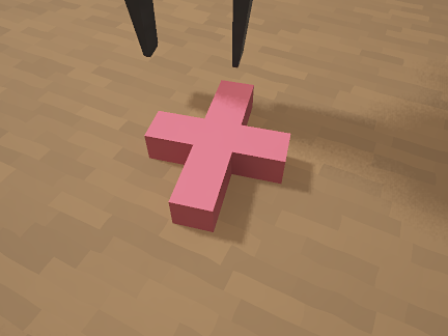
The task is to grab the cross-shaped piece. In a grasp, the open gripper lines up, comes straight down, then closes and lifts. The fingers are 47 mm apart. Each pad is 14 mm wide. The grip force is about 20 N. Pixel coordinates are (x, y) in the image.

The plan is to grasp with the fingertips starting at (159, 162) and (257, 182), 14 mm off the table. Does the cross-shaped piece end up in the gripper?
Yes.
